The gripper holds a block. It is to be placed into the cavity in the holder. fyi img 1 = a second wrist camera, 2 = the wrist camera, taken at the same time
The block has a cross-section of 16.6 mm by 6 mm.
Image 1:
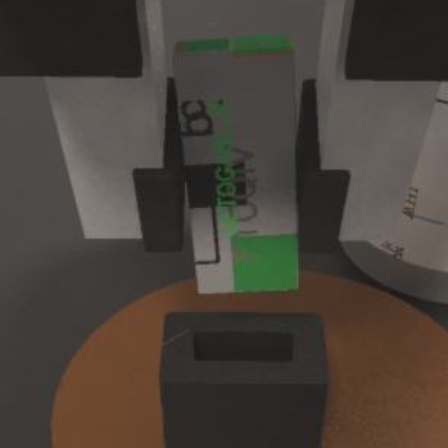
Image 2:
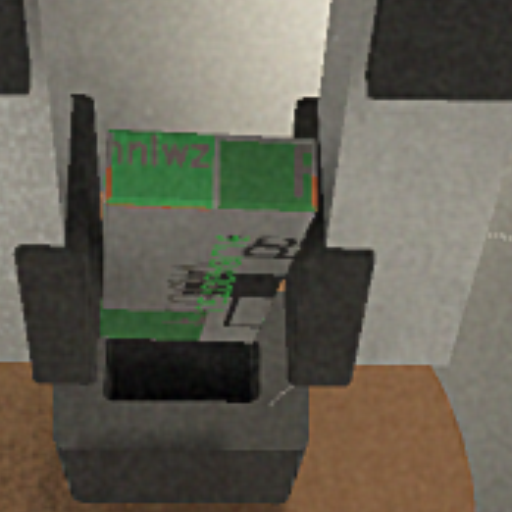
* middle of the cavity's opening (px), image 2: (181, 369)

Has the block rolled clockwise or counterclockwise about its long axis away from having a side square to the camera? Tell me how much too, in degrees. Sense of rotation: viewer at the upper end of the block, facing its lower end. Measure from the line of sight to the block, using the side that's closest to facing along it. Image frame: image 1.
clockwise, 1.5 degrees
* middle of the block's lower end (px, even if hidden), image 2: (177, 313)
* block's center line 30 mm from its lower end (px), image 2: (202, 210)
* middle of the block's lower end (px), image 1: (248, 283)
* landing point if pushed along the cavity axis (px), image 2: (177, 361)
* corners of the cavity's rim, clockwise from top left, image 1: (193, 331), (293, 332), (295, 361), (192, 360)

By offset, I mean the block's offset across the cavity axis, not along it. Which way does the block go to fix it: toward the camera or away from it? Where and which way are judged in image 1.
Away from the camera, 1 mm.

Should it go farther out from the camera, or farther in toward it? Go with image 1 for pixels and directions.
Farther out from the camera, 1 mm.
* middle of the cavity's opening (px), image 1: (244, 346)
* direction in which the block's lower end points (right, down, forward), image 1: [0.06, 0.75, 0.65]
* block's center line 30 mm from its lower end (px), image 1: (237, 108)
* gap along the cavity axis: 15 mm
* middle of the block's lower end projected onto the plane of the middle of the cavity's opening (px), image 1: (246, 349)

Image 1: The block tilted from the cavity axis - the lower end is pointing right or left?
right

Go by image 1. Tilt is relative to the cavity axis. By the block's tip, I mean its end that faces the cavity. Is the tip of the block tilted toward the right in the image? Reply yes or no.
yes
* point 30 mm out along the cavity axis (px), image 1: (246, 203)

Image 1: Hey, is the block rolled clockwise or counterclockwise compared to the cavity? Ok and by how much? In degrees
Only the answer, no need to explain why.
0.0 degrees

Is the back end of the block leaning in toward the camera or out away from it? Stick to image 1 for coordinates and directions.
away

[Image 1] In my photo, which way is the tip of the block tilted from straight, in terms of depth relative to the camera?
Toward the camera
